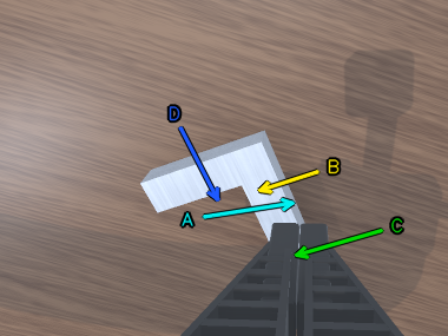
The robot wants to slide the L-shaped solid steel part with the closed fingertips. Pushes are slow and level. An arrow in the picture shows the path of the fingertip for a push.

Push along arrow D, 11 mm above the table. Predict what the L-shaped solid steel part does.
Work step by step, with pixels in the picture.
The push goes from [180, 128] to [217, 199].
In the picture, it goes mostly down.
The center of mass is at [244, 193].
The push's line passes left of the center of mass.
Pushing down, left of the center of mass, turns it counterclockwise.
Answer: It slides, and turns counterclockwise by about 15° (seen from above).
